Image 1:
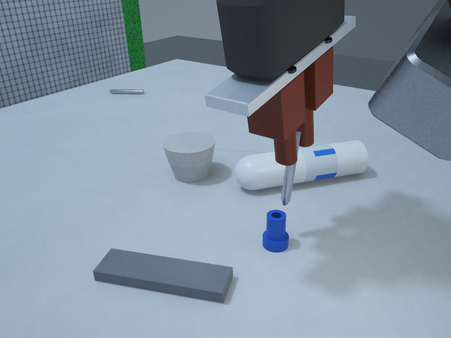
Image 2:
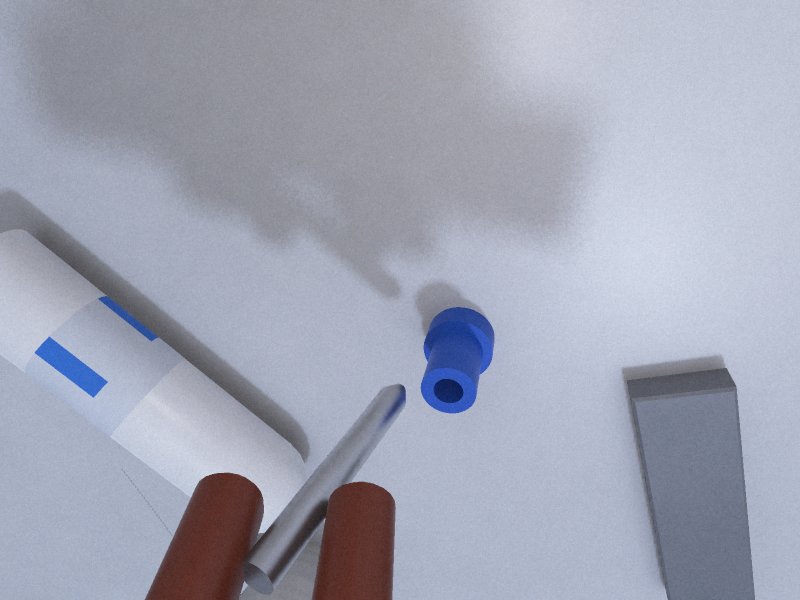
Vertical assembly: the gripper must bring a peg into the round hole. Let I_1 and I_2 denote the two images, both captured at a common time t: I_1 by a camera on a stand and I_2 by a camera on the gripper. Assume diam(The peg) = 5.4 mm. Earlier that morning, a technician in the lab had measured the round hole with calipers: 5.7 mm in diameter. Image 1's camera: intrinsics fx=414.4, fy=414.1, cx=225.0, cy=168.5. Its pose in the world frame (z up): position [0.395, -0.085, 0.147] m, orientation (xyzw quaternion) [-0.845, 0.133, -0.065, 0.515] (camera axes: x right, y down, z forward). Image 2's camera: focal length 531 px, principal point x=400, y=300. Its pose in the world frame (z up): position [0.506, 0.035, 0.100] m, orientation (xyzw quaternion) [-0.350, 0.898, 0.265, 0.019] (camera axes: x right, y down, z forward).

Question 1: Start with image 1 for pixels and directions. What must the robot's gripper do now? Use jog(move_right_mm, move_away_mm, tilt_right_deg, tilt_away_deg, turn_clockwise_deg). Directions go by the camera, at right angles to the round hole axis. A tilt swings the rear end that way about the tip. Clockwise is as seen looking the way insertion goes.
jog(-4.3, -7.8, -6, -11, 0)
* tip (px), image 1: x=284, y=204
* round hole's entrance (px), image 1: x=276, y=215
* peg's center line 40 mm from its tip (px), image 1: x=295, y=135
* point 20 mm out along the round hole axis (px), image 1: x=277, y=183
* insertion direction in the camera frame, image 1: [0.03, 0.89, 0.46]
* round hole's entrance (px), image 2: x=448, y=391
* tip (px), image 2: x=399, y=389
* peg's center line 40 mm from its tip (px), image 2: x=267, y=562
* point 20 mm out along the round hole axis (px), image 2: x=430, y=469
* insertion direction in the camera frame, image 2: [0.22, -0.46, 0.86]
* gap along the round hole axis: 2.0 mm
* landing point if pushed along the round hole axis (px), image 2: x=402, y=382
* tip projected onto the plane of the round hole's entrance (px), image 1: x=284, y=207
